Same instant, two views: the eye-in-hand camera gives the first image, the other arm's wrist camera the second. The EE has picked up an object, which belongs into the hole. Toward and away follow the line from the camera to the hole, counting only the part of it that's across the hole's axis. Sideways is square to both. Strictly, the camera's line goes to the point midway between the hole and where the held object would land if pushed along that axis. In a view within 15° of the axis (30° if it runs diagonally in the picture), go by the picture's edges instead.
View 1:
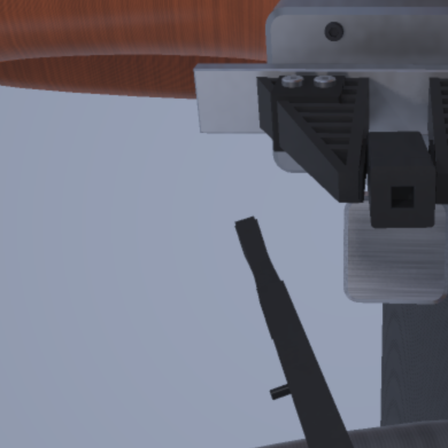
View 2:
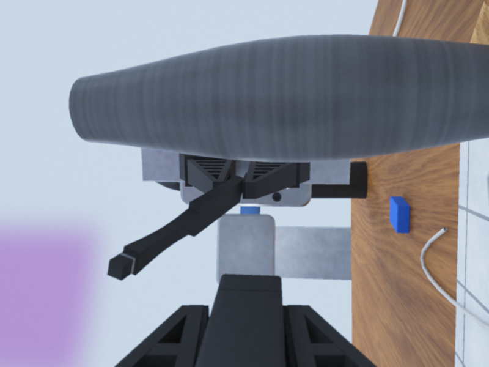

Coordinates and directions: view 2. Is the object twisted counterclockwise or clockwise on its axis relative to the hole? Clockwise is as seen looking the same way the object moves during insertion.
counterclockwise

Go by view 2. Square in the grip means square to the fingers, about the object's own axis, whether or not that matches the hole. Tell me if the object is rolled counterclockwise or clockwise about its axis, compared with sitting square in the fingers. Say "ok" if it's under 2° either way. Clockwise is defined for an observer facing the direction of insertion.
counterclockwise
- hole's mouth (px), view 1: x=403, y=197
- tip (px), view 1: x=246, y=227
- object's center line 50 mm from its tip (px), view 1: x=292, y=349
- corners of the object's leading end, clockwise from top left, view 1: x=234, y=221, x=253, y=215, x=259, y=233, x=240, y=239
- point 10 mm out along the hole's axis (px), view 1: x=406, y=214
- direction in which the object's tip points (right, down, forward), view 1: [-0.24, -0.31, 0.92]
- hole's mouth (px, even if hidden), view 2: x=250, y=302
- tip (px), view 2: x=115, y=270
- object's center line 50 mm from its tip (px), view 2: x=205, y=211
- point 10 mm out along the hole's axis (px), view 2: x=253, y=281
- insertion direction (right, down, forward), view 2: [-0.07, 0.22, -0.97]
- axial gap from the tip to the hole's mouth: 3.7 mm
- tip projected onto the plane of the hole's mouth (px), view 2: x=108, y=278
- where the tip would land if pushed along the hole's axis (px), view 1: x=249, y=221

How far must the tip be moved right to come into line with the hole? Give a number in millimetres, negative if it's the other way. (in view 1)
29.0
